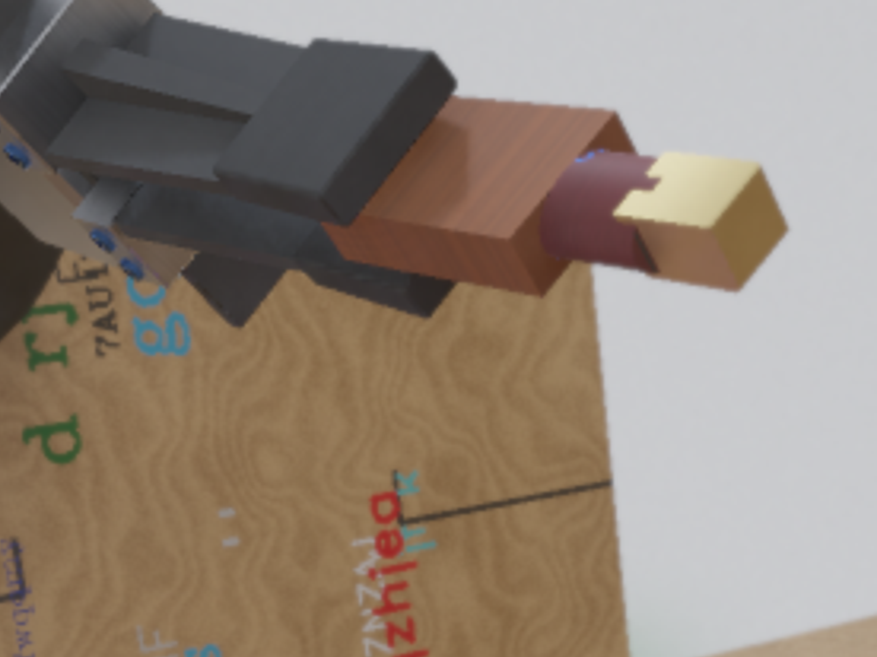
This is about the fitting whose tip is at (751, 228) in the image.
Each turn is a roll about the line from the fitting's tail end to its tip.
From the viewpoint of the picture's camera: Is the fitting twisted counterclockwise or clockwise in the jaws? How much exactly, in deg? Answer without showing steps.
6 degrees clockwise
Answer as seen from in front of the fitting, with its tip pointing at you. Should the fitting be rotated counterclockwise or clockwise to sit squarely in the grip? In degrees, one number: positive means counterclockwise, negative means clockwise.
+6
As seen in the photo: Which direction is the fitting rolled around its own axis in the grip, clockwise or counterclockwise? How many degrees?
6 degrees clockwise
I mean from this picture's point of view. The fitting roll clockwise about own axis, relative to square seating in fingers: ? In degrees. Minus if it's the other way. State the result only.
+6
